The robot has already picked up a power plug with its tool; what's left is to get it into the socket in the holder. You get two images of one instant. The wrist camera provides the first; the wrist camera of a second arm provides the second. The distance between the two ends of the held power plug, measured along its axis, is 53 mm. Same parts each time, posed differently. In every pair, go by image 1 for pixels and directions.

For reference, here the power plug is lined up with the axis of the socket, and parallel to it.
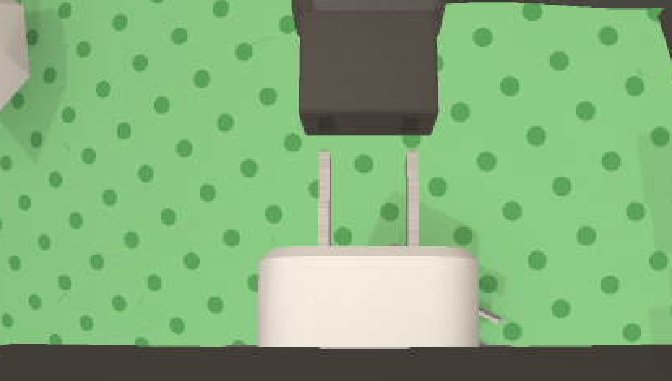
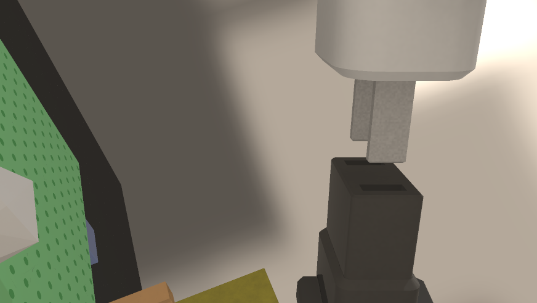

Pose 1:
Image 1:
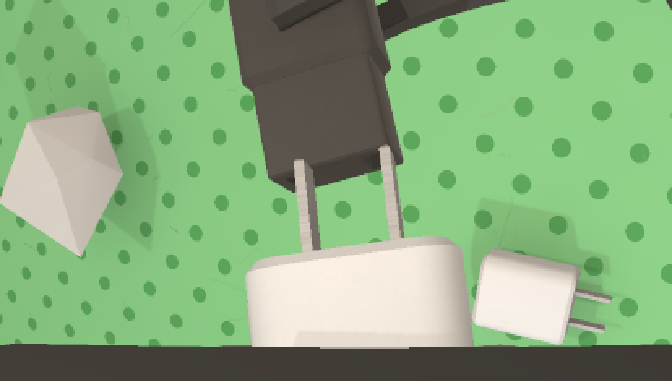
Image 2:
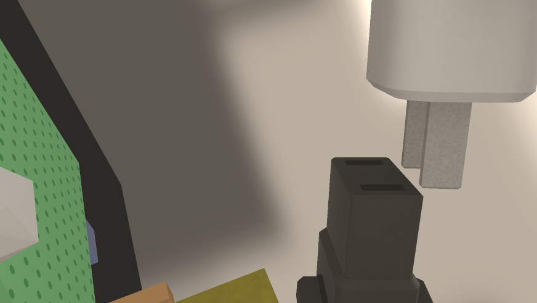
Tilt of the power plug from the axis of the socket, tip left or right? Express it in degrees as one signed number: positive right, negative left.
5

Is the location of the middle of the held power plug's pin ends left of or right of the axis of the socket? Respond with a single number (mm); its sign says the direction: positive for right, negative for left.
1.5

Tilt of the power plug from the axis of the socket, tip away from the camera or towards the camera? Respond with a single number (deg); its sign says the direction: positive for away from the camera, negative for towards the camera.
-1

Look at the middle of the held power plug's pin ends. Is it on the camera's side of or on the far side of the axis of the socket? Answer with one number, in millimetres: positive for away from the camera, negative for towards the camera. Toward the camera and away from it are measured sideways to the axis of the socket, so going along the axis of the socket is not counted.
-9.4
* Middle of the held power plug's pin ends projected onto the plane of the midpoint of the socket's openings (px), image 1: (343, 152)
